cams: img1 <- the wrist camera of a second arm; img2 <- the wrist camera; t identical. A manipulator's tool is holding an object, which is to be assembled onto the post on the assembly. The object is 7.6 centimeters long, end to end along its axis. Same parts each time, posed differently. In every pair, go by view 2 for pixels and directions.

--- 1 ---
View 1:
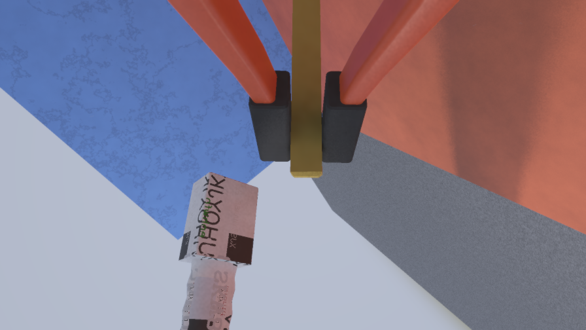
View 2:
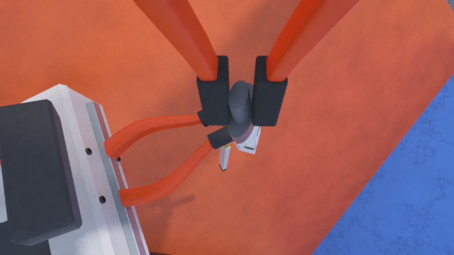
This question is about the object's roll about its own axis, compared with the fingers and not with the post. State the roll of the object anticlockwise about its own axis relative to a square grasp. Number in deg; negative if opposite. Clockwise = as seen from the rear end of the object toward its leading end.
-14
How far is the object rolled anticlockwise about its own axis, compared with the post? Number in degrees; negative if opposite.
-44
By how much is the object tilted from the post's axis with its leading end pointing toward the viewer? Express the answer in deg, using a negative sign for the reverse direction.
-8
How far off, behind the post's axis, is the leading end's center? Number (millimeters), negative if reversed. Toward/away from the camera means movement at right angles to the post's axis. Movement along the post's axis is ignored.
-16
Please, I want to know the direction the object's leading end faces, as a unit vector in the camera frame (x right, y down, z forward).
[0.13, 0.25, 0.96]

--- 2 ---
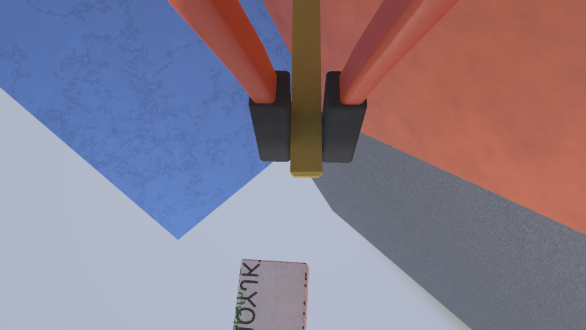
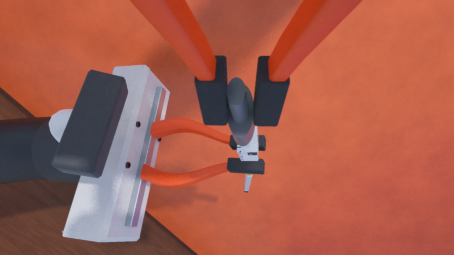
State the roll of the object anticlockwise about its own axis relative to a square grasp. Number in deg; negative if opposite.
0
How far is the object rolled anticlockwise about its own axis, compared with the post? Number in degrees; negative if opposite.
0
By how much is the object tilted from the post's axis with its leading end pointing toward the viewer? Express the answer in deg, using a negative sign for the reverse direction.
-4
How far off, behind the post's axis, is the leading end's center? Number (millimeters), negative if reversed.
-8
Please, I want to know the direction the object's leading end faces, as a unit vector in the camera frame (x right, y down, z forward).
[0.14, 0.33, 0.93]
